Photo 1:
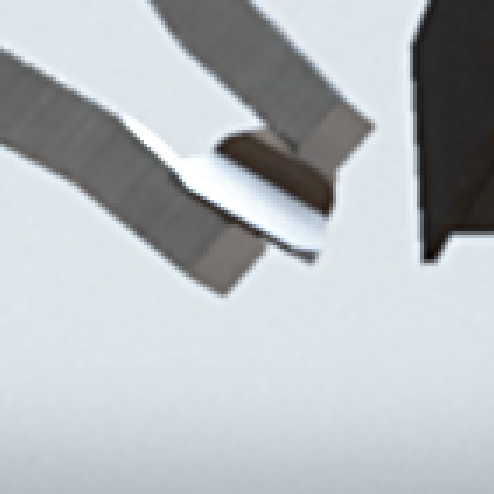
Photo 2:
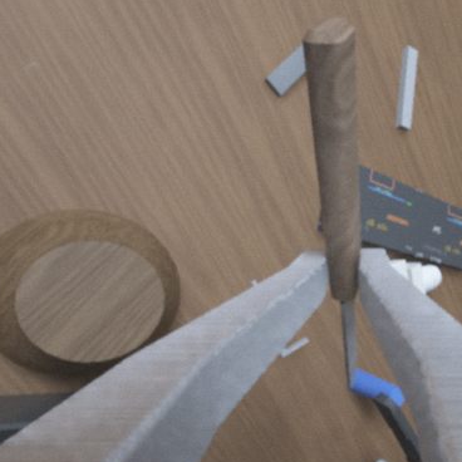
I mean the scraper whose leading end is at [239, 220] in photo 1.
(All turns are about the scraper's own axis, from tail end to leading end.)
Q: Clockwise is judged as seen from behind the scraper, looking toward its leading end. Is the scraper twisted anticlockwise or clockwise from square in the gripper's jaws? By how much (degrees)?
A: clockwise, 11°
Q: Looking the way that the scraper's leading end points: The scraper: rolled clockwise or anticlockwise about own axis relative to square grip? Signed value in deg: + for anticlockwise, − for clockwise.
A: -11
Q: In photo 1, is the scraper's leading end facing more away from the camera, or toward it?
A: toward
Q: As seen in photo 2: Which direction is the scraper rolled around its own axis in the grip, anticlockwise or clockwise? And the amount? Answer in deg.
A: clockwise, 11°
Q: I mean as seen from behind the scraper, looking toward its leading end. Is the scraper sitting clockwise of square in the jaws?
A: yes
